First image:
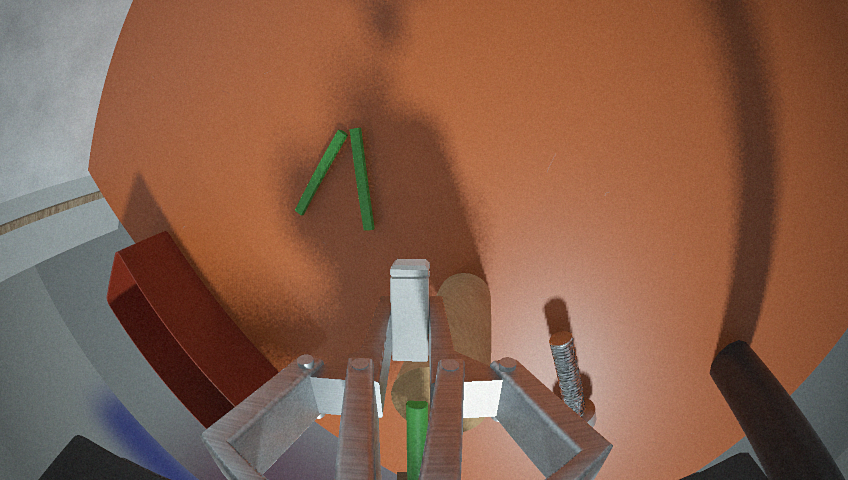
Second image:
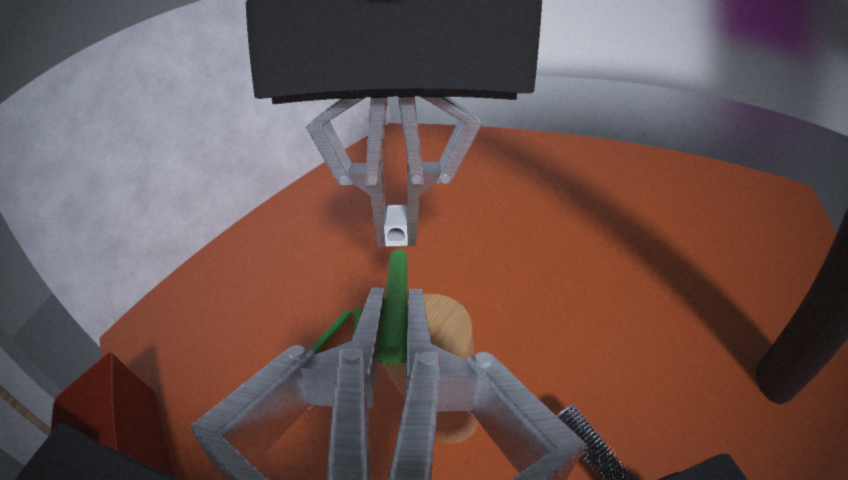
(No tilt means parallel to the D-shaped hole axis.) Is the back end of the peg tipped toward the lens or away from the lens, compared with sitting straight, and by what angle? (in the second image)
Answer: Toward the lens, 6°

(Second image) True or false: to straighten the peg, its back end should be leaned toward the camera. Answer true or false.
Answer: false

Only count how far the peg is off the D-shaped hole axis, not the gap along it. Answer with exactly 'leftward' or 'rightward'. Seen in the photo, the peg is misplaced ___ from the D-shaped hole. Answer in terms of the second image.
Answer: rightward

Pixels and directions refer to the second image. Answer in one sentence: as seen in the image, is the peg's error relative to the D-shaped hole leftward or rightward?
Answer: Its error is rightward.

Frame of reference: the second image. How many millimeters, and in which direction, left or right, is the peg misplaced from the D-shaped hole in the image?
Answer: 2.1 mm, right
